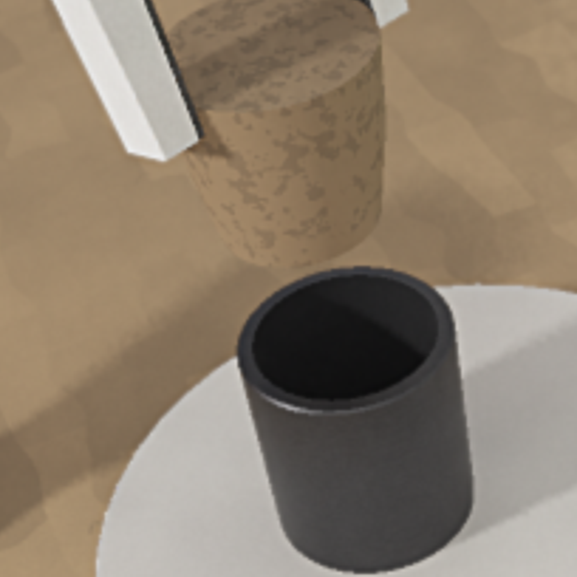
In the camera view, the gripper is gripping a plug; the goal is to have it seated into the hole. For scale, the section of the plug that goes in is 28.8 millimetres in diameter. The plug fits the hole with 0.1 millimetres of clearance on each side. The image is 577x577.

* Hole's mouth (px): [344, 335]
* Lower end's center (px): [300, 215]
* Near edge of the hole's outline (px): [357, 398]
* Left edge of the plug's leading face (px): [219, 230]
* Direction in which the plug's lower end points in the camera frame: [0.11, 0.64, 0.76]
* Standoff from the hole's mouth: 0.0201 m
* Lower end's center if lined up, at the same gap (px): [324, 229]
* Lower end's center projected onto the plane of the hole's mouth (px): [321, 321]
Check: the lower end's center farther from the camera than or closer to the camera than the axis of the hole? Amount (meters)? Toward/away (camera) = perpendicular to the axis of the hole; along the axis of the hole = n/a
Farther, 0.0044 m
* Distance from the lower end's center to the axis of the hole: 0.0053 m
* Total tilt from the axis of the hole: 0.0°
